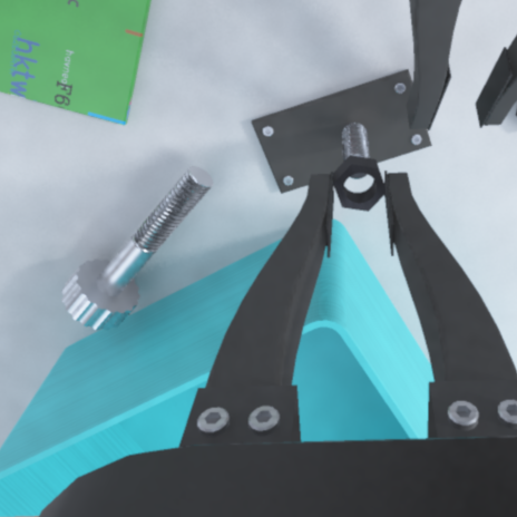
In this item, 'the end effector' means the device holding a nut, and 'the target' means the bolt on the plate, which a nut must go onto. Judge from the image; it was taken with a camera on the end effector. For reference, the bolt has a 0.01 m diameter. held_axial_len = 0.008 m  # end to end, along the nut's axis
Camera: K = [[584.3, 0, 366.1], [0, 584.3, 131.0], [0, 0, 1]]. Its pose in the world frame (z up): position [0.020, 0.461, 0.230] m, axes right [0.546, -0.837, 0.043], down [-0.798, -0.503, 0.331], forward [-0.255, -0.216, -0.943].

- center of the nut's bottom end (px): (358, 178)
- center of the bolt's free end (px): (357, 167)
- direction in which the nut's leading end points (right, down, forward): [-0.10, -0.33, 0.94]
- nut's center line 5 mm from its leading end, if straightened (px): (358, 184)
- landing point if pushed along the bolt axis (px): (357, 173)
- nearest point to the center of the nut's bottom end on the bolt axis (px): (357, 171)
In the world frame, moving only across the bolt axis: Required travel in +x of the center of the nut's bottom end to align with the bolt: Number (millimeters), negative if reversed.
+1.8
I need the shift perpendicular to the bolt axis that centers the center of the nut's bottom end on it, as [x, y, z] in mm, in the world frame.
[1.8, 1.4, 0.0]
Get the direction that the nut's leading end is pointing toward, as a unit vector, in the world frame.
[-0.03, 0.04, -1.00]
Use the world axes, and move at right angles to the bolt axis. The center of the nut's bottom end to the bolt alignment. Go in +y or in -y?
+y
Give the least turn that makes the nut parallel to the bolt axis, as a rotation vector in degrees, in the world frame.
[-2, -2, 0]
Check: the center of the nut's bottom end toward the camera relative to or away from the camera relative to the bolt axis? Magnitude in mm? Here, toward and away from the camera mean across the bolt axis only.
away, 2.3 mm
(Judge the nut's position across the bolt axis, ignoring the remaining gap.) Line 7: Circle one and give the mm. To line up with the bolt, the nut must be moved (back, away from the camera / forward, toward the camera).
Forward, toward the camera, 2.3 mm
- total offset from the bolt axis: 2.3 mm
